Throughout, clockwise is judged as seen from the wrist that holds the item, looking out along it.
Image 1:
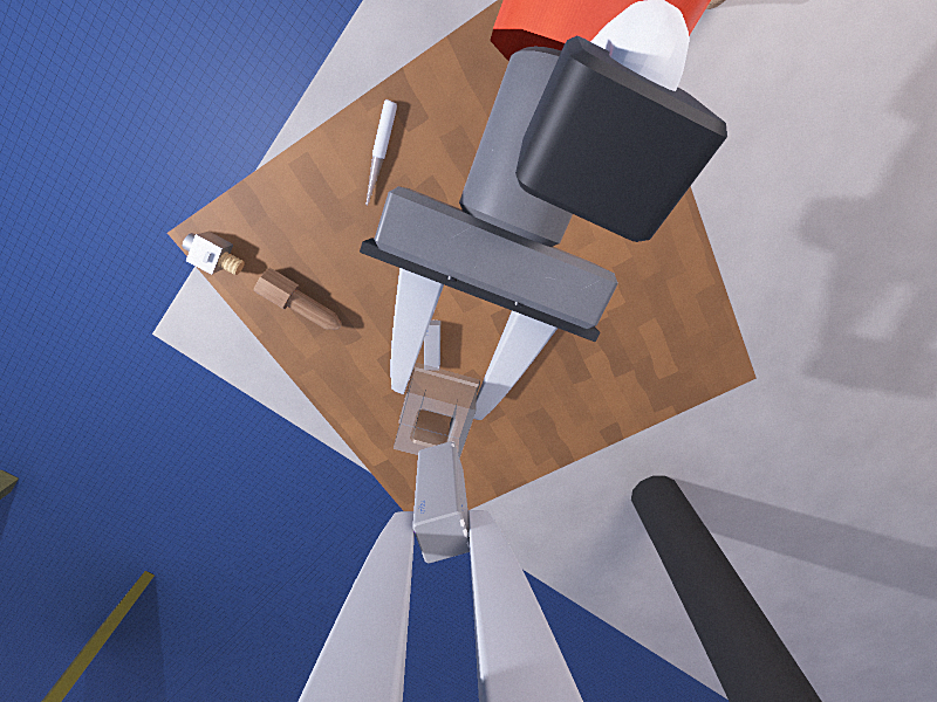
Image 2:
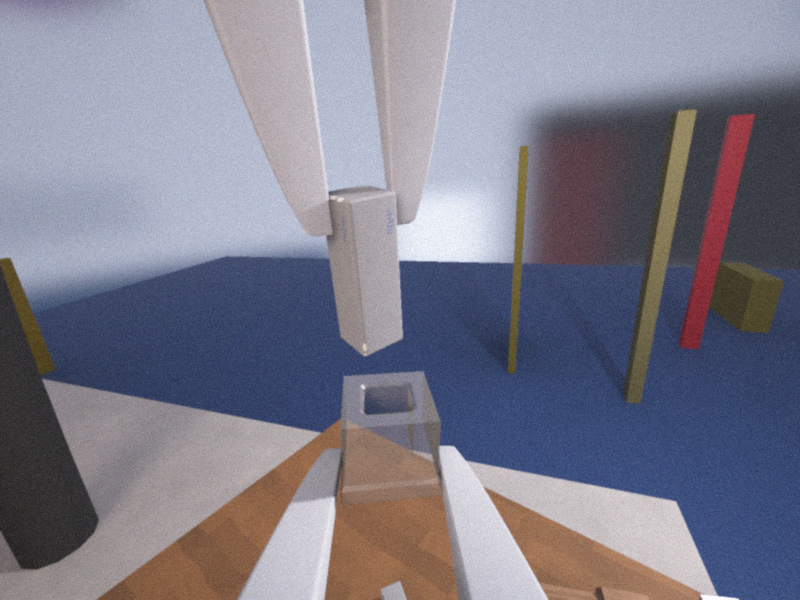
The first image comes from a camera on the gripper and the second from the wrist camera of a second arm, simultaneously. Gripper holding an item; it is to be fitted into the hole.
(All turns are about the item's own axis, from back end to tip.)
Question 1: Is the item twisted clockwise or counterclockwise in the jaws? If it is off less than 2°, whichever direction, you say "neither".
Counterclockwise
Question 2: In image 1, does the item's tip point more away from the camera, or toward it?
Away
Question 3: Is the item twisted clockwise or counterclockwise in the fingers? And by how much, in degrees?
Counterclockwise, 16°
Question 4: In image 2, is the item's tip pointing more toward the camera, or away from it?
Away
